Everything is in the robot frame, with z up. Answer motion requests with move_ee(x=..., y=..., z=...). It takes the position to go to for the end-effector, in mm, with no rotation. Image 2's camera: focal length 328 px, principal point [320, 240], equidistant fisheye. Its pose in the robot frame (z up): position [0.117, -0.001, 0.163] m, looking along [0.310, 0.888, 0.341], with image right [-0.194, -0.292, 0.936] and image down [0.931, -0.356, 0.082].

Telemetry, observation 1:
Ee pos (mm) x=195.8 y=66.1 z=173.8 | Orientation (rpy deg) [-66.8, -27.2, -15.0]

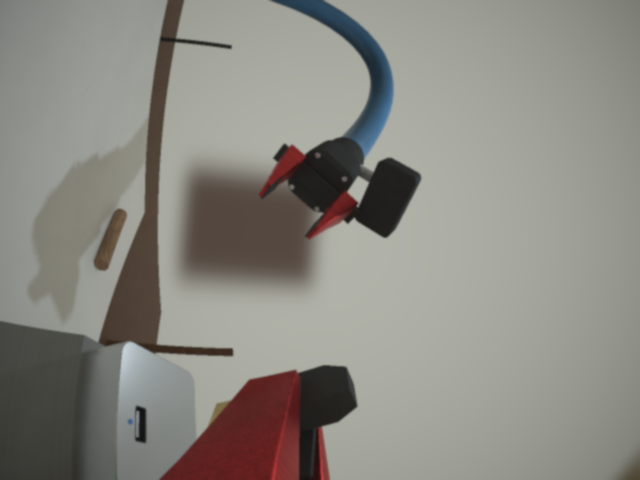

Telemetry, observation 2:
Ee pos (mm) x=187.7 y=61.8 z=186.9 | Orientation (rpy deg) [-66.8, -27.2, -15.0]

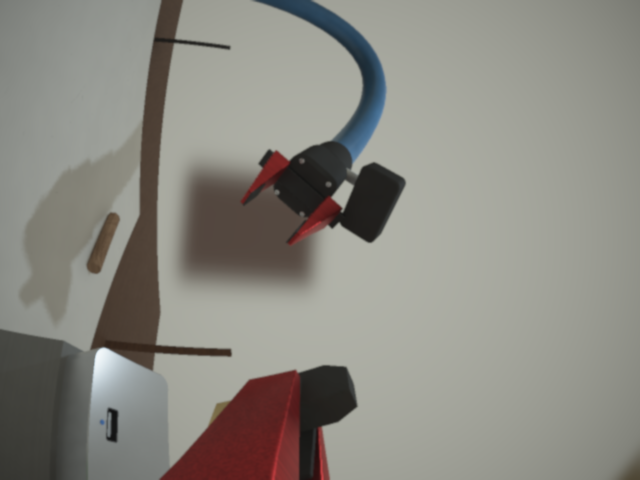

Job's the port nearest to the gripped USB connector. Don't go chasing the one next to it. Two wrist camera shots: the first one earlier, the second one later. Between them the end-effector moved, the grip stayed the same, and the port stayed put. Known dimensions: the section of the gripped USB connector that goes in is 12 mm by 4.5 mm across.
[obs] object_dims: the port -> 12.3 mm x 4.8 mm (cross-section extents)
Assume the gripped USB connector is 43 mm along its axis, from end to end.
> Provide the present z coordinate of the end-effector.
186.9

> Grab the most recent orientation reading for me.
[-66.8, -27.2, -15.0]

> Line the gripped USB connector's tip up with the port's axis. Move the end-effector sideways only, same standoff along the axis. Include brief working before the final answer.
Now at x=187.7 y=61.8 z=186.9
Move by x=0.0 y=0.9 z=0.3
x: 187.7 + 0.0 = 187.7
y: 61.8 + 0.9 = 62.7
z: 186.9 + 0.3 = 187.2
Answer: move_ee(x=187.7, y=62.7, z=187.2)

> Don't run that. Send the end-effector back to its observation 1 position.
move_ee(x=195.8, y=66.1, z=173.8)
